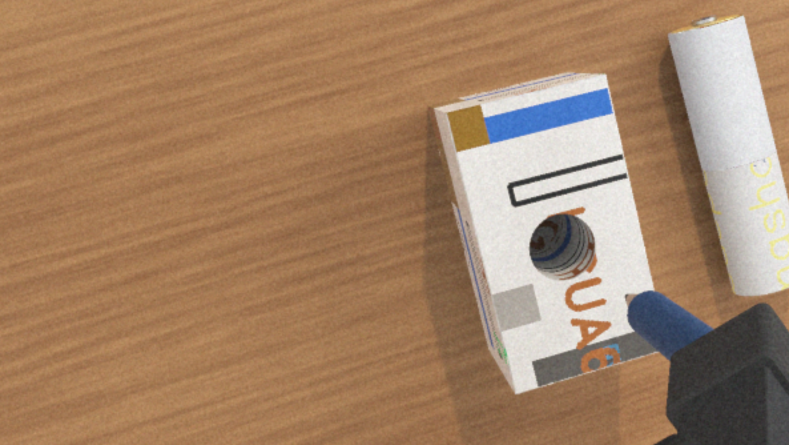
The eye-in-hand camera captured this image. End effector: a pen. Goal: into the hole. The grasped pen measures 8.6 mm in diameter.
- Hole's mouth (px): [562, 247]
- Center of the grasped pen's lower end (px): [626, 296]
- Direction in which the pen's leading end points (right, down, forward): [-0.25, -0.11, 0.96]
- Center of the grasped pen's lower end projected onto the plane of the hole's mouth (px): [615, 287]
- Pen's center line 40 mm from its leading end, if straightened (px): [686, 341]

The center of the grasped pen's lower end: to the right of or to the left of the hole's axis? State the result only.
Right

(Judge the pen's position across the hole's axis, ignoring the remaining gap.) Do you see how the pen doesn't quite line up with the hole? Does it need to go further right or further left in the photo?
It needs to go further left.

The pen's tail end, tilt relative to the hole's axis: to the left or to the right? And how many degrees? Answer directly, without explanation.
0°

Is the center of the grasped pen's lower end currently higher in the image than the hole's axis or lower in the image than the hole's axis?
Lower

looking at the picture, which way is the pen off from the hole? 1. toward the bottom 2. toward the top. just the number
1
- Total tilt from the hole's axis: 0°
